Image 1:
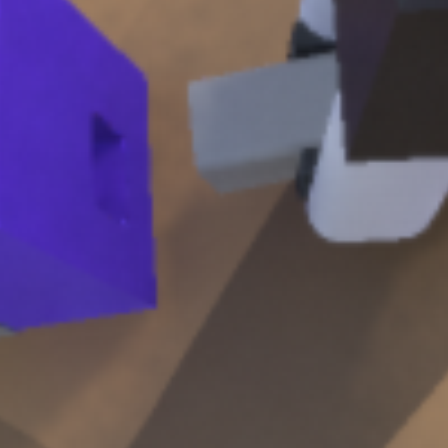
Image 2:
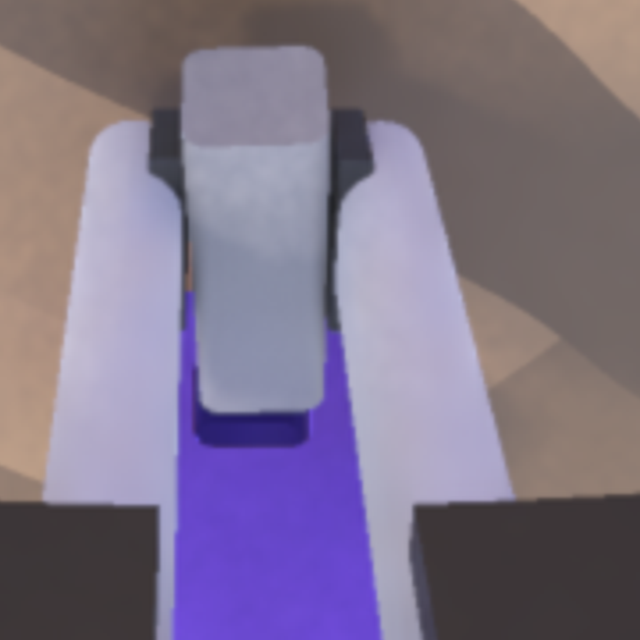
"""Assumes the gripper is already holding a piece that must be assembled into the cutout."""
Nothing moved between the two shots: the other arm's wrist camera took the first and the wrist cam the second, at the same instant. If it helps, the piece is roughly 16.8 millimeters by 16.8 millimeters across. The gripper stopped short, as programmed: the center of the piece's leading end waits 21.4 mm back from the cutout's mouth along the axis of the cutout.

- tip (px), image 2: (261, 362)
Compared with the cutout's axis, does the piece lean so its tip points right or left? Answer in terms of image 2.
right
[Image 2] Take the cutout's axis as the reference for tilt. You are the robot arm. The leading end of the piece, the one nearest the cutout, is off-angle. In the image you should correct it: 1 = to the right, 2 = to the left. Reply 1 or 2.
2
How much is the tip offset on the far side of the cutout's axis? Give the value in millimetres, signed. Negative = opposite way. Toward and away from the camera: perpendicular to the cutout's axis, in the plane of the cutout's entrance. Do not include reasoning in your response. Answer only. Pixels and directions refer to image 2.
-8.7
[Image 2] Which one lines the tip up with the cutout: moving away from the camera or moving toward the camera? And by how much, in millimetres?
8.7 mm away
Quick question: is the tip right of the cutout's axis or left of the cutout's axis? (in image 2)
right
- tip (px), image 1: (205, 138)
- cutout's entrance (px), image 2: (252, 398)
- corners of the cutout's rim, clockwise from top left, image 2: (195, 353), (306, 353), (310, 445), (195, 445)
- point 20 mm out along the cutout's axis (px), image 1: (213, 151)
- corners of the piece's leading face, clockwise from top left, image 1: (186, 77), (214, 108), (224, 197), (195, 171)
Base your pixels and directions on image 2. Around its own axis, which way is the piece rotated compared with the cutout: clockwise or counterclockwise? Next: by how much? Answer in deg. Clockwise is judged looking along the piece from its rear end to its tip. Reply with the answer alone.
0°
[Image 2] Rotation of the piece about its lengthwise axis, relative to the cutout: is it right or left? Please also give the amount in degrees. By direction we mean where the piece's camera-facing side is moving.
0°
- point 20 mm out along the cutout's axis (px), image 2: (256, 319)
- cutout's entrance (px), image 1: (110, 169)
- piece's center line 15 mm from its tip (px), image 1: (288, 121)
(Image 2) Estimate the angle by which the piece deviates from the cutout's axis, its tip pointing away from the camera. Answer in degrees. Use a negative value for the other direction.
-1
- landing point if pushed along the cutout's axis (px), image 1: (92, 158)
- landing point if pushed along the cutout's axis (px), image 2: (256, 446)
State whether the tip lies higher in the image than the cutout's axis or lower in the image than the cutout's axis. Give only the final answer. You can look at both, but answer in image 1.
higher
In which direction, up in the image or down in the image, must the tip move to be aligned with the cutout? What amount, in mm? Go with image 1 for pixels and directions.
2.5 mm down
